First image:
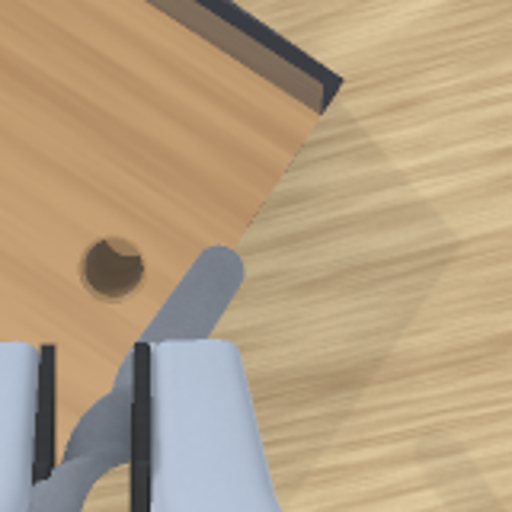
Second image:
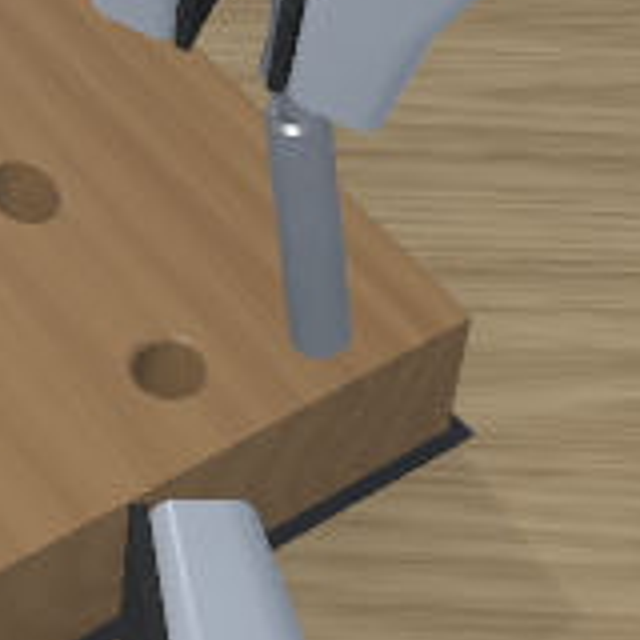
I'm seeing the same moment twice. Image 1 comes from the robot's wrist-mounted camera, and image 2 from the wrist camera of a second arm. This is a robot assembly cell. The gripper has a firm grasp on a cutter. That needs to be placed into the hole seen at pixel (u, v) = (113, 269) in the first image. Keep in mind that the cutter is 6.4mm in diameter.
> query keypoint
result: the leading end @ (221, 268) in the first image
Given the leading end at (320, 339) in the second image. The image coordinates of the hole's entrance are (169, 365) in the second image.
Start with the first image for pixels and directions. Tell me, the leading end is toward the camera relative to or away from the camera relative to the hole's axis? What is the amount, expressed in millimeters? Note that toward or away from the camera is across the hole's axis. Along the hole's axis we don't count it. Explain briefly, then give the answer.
The first image: leading end at (221, 268), hole at (113, 269)
The second image: leading end at (320, 339), hole at (169, 365)
Let g be the gap along the axis, d the offset away from the first image's camera, and s the offset to the right in the first image
s ≈ 13.1 mm
In the first image it looks -5.4 mm out along the axis: 0.34 g + 0.94 d - 0.08 s = -5.4
In the second image it looks 4.2 mm out along the axis: 0.64 g - 0.62 d - 0.46 s = 4.2
Solving: g = 8.5 mm, d = -7.7 mm
Final answer: 7.7 mm toward
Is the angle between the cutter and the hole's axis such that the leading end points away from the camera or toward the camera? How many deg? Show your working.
Leading end at (221, 268)
50 mm back along its center line: (97, 451)
If it were straight, that would be at (182, 437)
The difference has a component of 45.1 px away from the camera
At about 10.18 px/mm, that's 45.1 / 10.18 = 4.4 mm
Its back end leans asin(4.4 / 50) = 5° that way, so its leading end points toward the camera
Final answer: 5 degrees toward
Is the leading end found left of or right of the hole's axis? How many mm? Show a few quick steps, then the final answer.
Leading end at (221, 268), hole at (113, 269)
Gap along the axis ≈ 8.4 mm
Pushed straight in, it lands at (226, 247)
Its miss has a component of 100.2 px right
Scale that way ≈ 7.63 px/mm
Offset = 100.2 / 7.63 = 13.1 mm
Final answer: 13.1 mm right
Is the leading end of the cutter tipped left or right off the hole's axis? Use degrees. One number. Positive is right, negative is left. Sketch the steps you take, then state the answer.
Leading end at (221, 268)
50 mm back along its center line: (97, 451)
If it were straight, that would be at (182, 437)
The difference has a component of 76.1 px left
At about 10.45 px/mm, that's 76.1 / 10.45 = 7.3 mm
Its back end leans asin(7.3 / 50) = 8° that way, so its leading end points right
Final answer: 8
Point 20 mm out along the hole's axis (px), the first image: (89, 323)
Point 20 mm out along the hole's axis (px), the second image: (181, 234)
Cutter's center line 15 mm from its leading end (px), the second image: (309, 234)
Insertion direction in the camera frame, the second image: [-0.03, 0.81, 0.59]
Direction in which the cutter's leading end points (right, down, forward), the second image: [0.13, 0.82, 0.55]
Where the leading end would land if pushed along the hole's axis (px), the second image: (312, 393)
